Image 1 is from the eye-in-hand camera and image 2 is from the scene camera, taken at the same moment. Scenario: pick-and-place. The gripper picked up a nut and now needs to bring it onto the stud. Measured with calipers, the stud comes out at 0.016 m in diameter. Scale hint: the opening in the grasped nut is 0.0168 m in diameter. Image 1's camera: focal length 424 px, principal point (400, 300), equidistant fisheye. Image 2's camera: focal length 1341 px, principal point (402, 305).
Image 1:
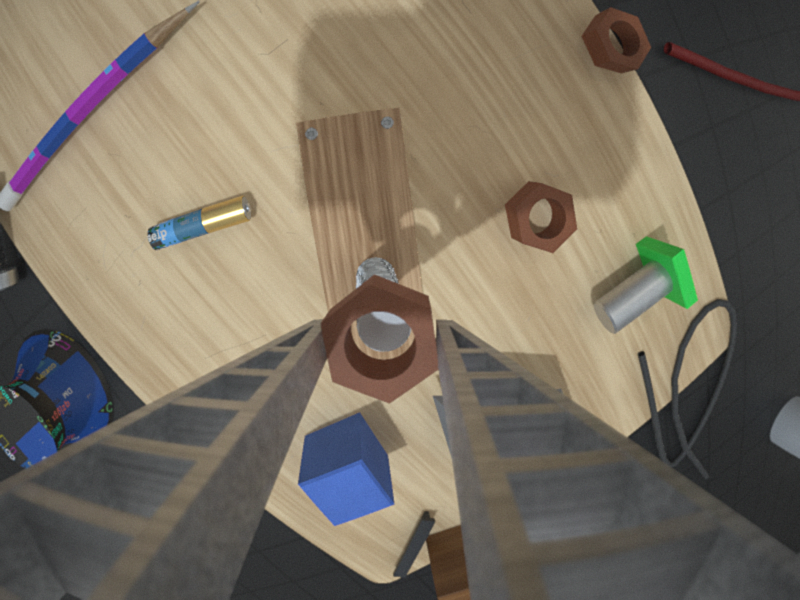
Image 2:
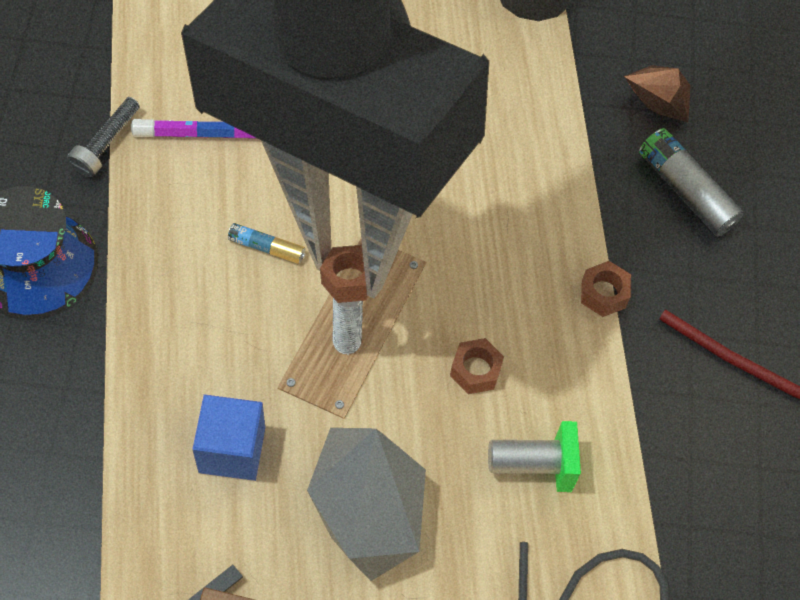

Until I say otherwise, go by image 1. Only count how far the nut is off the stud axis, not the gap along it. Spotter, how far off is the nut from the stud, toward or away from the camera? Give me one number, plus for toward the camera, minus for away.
+3.2 mm
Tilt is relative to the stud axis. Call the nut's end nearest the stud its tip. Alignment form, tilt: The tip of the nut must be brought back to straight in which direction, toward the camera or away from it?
The tip must be brought back 6° toward the camera.
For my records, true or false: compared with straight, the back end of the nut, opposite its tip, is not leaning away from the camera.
True
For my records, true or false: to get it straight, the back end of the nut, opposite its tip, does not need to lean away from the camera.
False
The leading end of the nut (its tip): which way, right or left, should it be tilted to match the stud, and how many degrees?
Left, 6°
